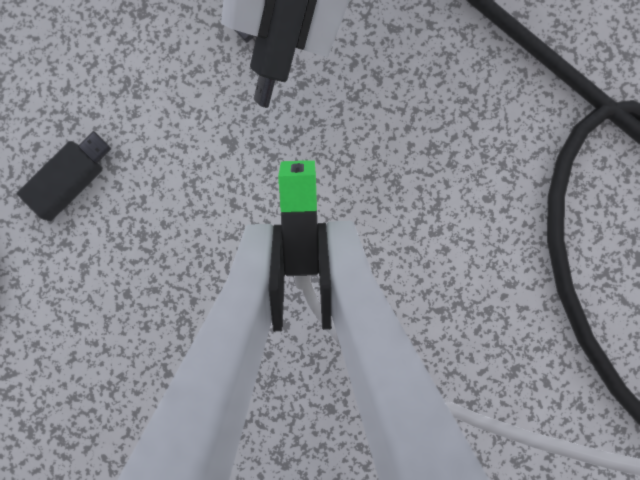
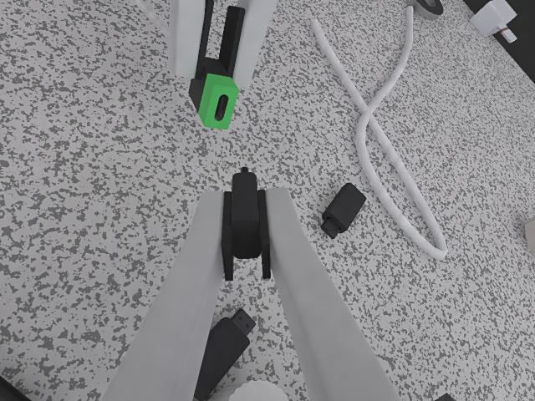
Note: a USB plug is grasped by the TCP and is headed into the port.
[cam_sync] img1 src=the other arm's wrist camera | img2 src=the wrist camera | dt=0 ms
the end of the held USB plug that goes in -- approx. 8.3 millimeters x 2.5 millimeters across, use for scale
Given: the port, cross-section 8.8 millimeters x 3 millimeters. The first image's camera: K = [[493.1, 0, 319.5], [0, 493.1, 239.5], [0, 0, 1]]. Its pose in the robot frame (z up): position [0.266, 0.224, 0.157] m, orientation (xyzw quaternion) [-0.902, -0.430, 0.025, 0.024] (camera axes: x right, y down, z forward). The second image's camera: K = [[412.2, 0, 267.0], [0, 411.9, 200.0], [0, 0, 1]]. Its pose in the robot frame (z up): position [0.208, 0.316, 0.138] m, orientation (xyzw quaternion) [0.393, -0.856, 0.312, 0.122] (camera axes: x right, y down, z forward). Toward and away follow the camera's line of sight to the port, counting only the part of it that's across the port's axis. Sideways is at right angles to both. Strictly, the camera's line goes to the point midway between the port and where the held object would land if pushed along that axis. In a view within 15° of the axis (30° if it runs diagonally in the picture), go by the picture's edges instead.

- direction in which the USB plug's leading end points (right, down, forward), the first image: [-0.28, 0.88, 0.38]
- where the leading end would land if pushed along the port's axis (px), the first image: x=264, y=153
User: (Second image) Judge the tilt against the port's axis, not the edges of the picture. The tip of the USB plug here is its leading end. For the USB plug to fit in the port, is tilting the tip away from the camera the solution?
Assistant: No
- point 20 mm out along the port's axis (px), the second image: x=240, y=142
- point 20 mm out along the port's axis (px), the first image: x=293, y=74
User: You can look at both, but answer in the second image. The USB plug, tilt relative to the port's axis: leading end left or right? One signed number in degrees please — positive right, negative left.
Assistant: 13
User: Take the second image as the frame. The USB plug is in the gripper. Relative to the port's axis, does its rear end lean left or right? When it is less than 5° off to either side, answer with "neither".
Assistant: left
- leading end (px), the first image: x=260, y=103
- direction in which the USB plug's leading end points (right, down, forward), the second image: [-0.05, -0.55, 0.83]
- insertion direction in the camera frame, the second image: [-0.34, -0.61, 0.71]
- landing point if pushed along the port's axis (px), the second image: x=233, y=156
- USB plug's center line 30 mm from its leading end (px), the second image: x=246, y=238
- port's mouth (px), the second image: x=221, y=108
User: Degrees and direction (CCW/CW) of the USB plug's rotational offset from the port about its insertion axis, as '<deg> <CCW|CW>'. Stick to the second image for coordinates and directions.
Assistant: 19 CCW
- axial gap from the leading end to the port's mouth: 12 mm
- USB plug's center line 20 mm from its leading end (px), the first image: x=281, y=18
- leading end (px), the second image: x=245, y=177
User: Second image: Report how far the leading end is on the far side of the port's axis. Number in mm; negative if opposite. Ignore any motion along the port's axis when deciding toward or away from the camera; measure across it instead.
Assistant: 18
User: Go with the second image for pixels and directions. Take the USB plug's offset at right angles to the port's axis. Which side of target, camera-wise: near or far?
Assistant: Far.
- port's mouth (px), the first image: x=297, y=167
